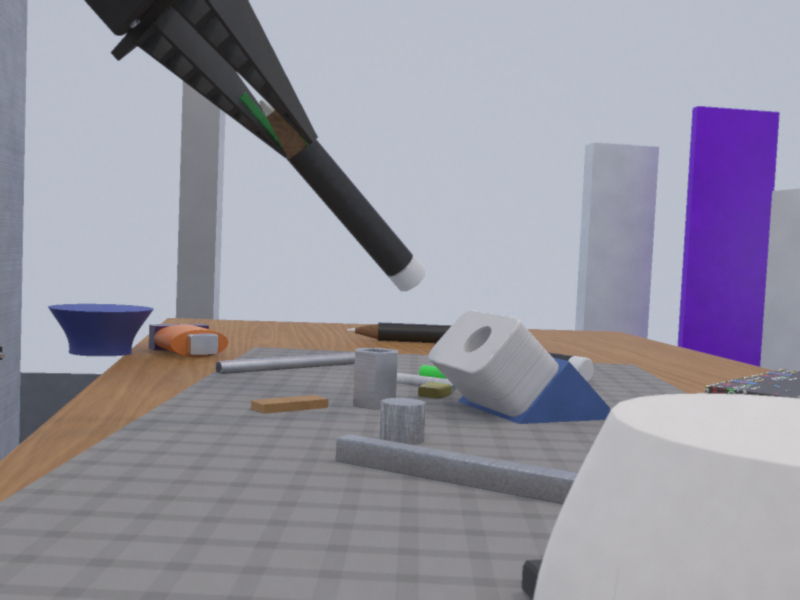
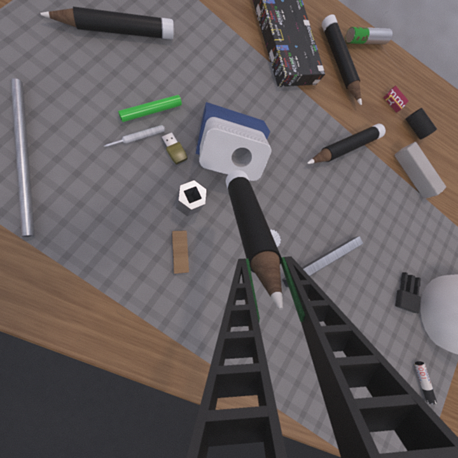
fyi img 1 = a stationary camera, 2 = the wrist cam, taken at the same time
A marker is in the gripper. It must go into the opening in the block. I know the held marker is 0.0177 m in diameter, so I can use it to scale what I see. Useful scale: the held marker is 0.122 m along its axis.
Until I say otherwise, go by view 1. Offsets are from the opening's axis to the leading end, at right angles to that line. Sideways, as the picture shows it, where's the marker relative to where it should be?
Too far left
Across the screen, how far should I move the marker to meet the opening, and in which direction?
4.1 mm to the right
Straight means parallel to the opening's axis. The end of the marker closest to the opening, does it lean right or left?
It leans left.
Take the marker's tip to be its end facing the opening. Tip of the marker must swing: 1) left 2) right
2
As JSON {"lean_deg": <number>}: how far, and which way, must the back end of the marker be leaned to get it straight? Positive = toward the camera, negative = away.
{"lean_deg": -3.1}
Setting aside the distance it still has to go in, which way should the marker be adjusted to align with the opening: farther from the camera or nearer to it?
Nearer
